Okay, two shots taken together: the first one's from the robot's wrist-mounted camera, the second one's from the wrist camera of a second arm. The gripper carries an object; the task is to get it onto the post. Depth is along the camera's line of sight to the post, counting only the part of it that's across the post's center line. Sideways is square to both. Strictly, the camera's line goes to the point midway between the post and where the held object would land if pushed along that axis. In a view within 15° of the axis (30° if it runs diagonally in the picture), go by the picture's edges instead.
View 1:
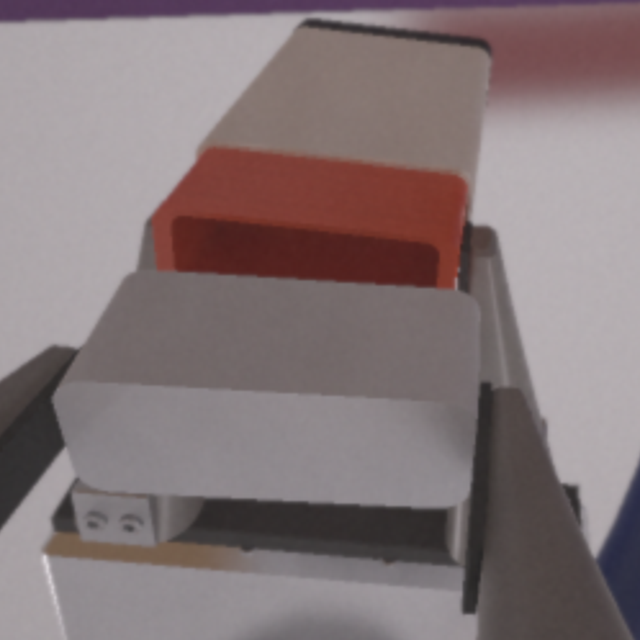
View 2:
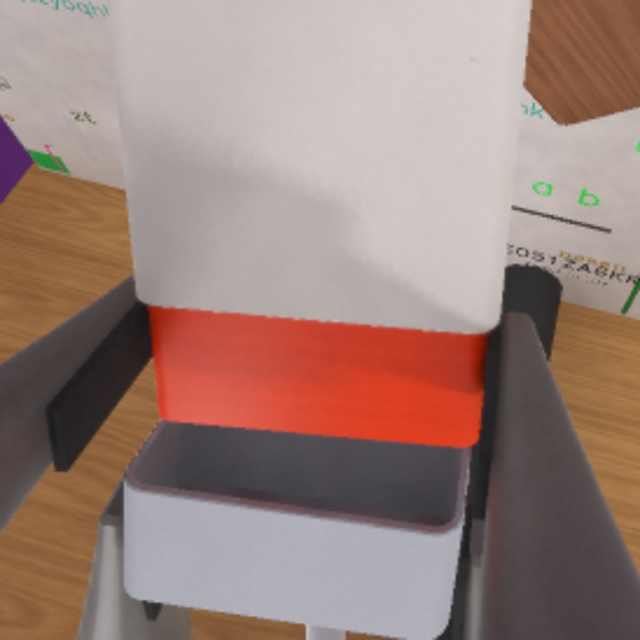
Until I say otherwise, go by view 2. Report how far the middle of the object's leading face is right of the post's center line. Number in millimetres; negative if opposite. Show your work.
Leading end at (308, 457), post at (329, 389)
Gap along the axis ≈ 13.2 mm
Pushed straight on, it lands at (307, 401)
Its miss has a component of 22.4 px left
Scale that way ≈ 5.71 px/mm
Offset = 22.4 / 5.71 = 3.9 mm
=> -3.9
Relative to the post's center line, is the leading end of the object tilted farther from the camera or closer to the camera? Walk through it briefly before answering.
Leading end at (308, 457)
20 mm back along its center line: (301, 544)
If it were straight, that would be at (308, 536)
The difference has a component of 6.8 px closer to the camera
At about 4.8 px/mm, that's 6.8 / 4.8 = 1.4 mm
Its back end leans asin(1.4 / 20) = 4° that way, so its leading end points farther from the camera
=> Farther
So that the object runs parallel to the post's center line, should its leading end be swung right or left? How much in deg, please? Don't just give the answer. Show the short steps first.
Leading end at (308, 457)
20 mm back along its center line: (301, 544)
If it were straight, that would be at (308, 536)
The difference has a component of 7.3 px left
At about 5.41 px/mm, that's 7.3 / 5.41 = 1.3 mm
Its back end leans asin(1.3 / 20) = 4° that way, so its leading end points right
=> Left, 4°
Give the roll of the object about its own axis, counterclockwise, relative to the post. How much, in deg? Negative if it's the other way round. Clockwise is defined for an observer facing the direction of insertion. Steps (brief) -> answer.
Across its leading end, its midline runs from (149, 434) to (468, 480)
Matched to the post, that would run from (147, 436) to (468, 478)
So it's rolled about 1° counterclockwise
=> 1
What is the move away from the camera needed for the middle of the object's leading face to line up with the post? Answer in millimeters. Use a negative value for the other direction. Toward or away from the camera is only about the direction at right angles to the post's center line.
2.3
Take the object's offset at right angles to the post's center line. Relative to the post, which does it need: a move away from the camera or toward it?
away
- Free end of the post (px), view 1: (305, 270)
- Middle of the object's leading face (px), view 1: (304, 332)
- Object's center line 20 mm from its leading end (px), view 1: (276, 429)
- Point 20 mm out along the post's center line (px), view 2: (329, 472)
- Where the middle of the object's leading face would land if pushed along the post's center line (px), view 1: (322, 286)
